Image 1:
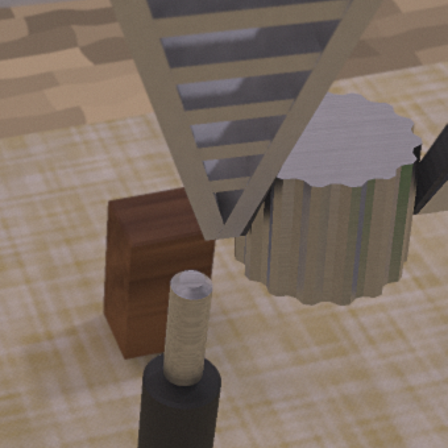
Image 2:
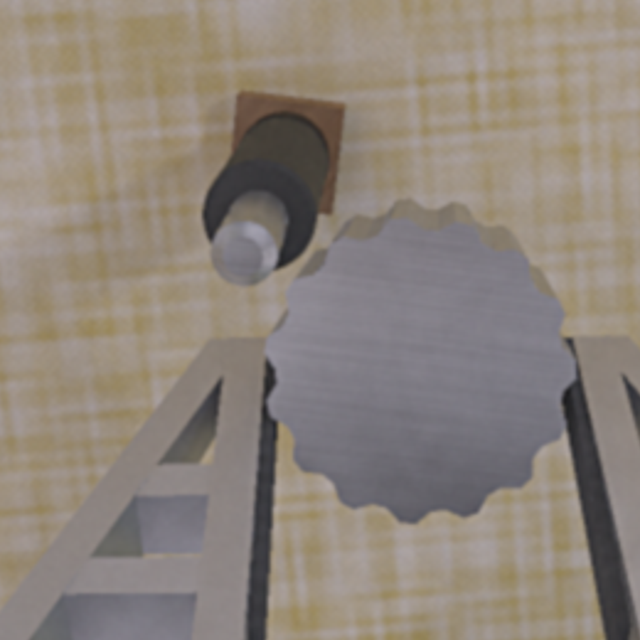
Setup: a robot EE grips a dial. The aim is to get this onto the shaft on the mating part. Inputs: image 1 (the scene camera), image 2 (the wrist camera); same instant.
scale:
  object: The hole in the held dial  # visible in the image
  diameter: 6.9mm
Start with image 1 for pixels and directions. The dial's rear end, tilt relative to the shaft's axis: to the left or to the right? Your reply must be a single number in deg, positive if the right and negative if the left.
-4
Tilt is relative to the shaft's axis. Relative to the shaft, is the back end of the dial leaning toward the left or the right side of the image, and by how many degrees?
Toward the left side, 4 degrees
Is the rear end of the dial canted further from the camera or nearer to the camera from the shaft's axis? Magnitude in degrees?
Further, 3°
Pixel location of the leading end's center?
(319, 252)
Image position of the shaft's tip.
(192, 278)
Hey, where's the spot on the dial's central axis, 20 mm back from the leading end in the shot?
(328, 140)
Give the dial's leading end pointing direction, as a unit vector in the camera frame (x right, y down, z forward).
[0.09, 0.81, 0.58]
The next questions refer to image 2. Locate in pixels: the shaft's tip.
(242, 256)
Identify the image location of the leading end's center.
(421, 330)
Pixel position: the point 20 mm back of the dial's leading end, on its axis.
(419, 371)
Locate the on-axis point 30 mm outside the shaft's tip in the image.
(210, 332)
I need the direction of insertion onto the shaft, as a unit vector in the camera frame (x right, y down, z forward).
[-0.02, -0.25, 0.97]
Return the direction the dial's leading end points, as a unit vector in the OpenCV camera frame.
[0.03, -0.17, 0.99]
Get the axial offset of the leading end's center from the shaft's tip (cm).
0.8 cm
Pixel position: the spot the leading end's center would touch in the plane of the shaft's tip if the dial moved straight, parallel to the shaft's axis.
(419, 311)
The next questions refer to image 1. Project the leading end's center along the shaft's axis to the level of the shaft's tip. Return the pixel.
(312, 288)
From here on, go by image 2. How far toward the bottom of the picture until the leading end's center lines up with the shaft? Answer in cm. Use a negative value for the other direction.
-0.6
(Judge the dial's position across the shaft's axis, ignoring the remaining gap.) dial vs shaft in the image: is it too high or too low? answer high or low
low
